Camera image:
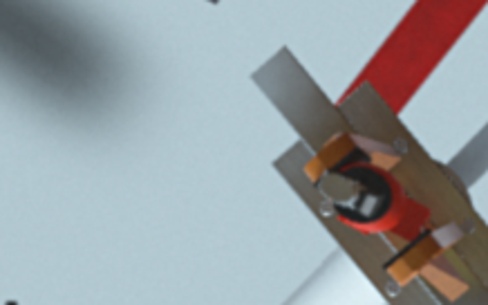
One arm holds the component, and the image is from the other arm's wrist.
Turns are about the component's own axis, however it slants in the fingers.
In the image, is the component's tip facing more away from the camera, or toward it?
Toward

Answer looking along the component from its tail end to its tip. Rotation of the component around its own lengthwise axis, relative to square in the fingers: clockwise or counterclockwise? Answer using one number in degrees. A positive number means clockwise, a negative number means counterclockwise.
+21

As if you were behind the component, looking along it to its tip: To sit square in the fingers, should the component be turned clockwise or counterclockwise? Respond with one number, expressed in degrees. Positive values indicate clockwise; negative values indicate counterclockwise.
-21
